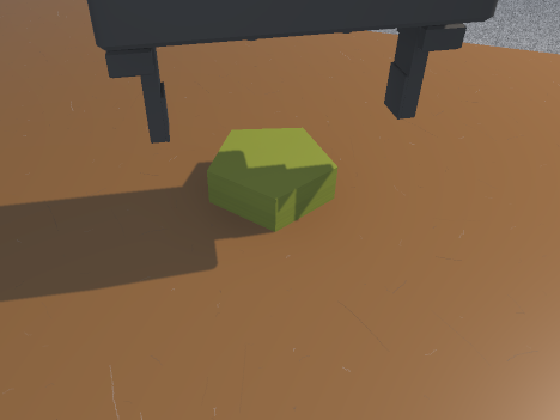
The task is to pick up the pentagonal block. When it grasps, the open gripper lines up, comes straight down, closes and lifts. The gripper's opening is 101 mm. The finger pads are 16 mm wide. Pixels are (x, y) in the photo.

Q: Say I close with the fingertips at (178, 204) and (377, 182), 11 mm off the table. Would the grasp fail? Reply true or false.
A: false
